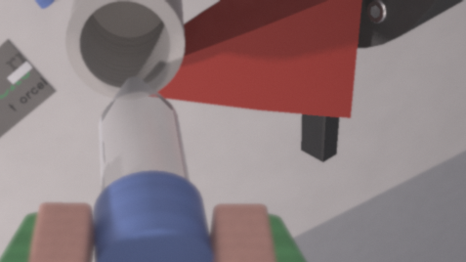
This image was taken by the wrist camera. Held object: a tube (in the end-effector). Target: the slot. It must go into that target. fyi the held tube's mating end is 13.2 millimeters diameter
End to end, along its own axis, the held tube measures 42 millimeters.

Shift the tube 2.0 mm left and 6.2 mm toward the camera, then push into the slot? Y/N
No. Tilt the tube's tail end 5.5° left, pivoting on its tip. Then make that move, and slide it straight in.
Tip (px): (134, 84)
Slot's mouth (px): (124, 47)
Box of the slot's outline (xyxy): [79, 1, 170, 88]
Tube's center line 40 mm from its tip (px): (153, 259)
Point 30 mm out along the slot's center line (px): (116, 160)
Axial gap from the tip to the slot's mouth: 1.1 mm
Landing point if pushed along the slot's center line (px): (134, 81)
